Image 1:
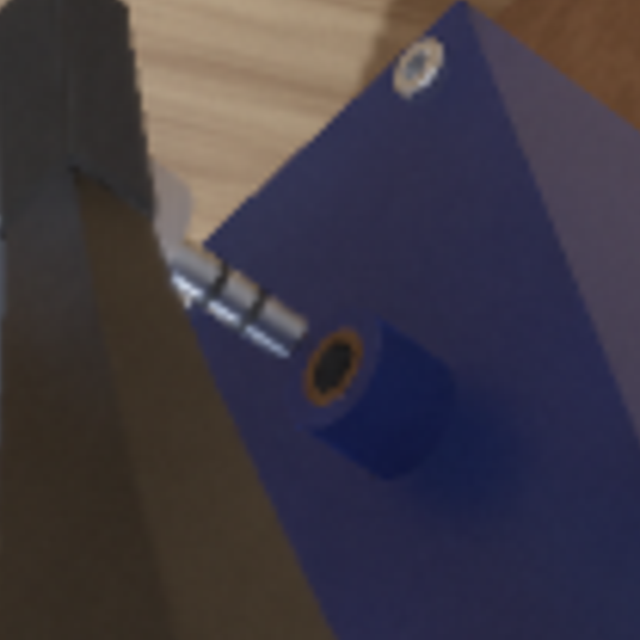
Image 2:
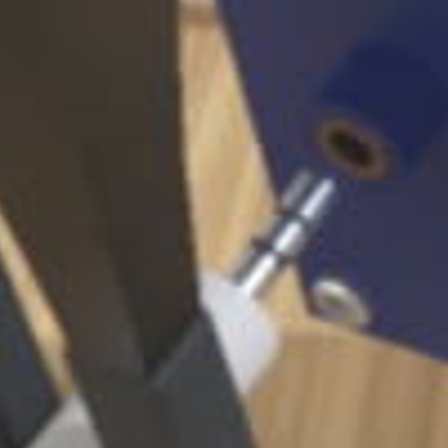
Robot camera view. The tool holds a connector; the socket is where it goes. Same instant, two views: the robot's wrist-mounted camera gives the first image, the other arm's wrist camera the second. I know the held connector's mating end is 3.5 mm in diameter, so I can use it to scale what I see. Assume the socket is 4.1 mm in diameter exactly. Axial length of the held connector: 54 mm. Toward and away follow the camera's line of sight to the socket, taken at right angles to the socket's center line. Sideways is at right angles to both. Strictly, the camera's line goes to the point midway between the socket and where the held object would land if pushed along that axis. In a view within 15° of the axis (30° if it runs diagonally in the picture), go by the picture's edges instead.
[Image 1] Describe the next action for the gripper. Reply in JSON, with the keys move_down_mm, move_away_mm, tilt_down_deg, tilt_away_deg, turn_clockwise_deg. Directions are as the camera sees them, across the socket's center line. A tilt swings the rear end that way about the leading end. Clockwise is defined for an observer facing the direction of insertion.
{"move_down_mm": 0.0, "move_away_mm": 0.1, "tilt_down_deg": 0, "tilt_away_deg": 0, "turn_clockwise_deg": 0}
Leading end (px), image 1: (292, 338)
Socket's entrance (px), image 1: (333, 366)
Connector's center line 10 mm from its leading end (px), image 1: (188, 268)
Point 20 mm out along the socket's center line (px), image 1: (125, 225)
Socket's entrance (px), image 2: (351, 149)
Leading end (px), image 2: (322, 184)
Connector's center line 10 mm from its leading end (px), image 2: (252, 276)
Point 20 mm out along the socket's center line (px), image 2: (209, 334)
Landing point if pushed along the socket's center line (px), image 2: (350, 148)
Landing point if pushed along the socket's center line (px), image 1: (334, 366)
